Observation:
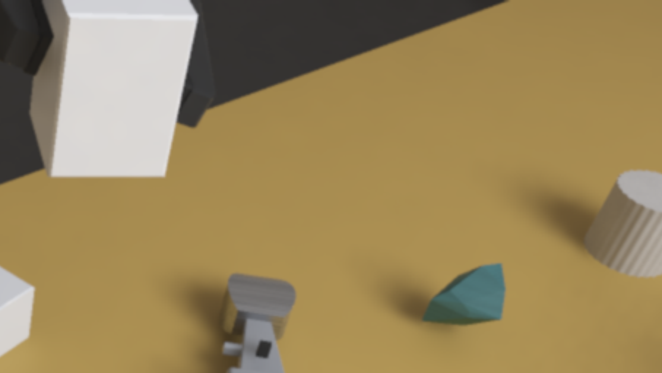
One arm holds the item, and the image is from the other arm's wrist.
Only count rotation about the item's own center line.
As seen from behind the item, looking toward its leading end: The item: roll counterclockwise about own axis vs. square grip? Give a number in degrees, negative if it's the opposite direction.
-19.1
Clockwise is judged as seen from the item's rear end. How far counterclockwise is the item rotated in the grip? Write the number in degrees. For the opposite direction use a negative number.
-19.1
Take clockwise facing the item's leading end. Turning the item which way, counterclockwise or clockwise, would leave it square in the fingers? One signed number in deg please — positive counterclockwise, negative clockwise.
-19.1
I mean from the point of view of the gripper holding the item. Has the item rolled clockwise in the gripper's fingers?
Yes
